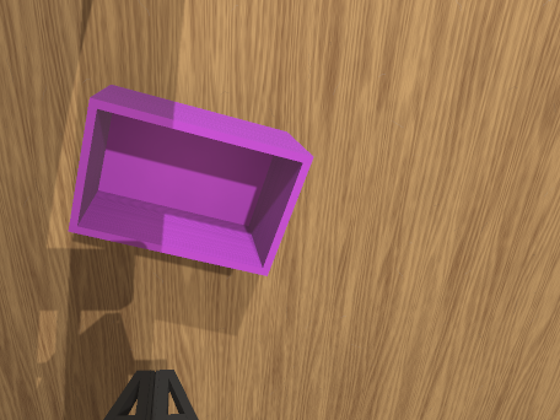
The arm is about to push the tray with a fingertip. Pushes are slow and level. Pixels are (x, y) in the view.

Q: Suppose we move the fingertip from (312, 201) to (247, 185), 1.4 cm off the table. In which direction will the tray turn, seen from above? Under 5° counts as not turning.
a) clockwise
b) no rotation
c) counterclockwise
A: b
